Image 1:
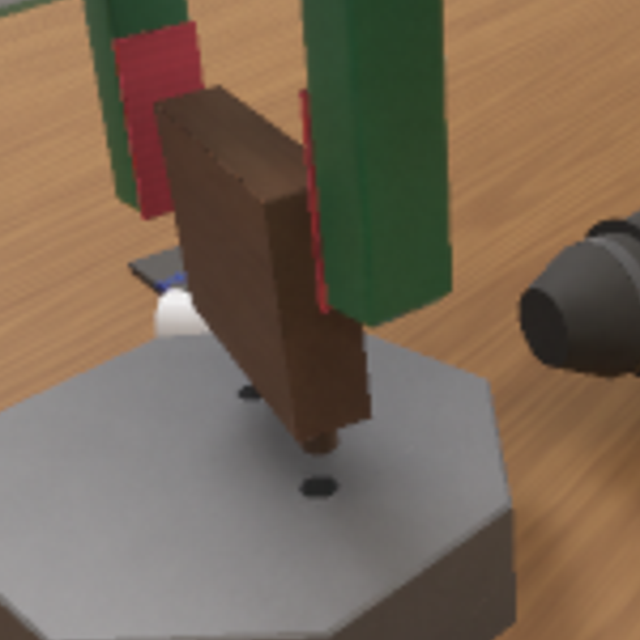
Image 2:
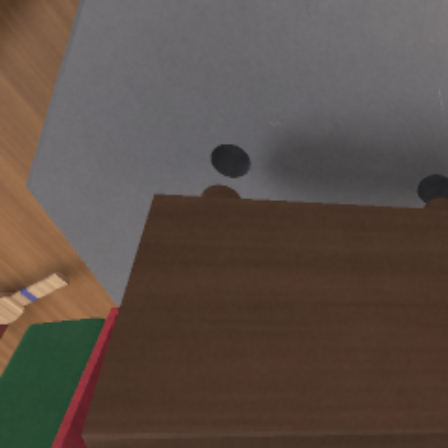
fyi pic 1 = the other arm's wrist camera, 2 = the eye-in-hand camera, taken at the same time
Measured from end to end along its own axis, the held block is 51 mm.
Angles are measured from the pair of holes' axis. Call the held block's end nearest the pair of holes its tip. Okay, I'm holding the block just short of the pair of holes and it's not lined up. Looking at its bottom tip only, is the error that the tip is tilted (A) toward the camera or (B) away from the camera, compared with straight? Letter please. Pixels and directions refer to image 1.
B

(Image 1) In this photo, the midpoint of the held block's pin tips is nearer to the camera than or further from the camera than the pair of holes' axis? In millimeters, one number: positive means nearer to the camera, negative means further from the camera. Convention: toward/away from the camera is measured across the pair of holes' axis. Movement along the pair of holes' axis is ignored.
0.0

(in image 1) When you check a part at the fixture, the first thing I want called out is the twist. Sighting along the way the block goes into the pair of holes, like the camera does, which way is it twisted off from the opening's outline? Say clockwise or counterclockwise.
counterclockwise

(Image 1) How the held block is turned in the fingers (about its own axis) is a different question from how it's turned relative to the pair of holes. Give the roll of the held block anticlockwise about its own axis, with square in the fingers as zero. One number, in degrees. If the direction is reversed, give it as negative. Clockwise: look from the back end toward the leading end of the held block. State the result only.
-13
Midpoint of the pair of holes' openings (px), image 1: (284, 436)
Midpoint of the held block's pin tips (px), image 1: (278, 394)
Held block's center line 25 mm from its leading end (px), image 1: (260, 275)
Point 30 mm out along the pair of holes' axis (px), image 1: (264, 292)
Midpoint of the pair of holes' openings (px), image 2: (336, 176)
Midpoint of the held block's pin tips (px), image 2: (334, 204)
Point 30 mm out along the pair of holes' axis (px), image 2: (329, 285)
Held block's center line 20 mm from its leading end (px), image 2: (336, 284)
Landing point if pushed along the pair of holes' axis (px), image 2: (336, 176)
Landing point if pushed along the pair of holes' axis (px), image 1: (284, 436)
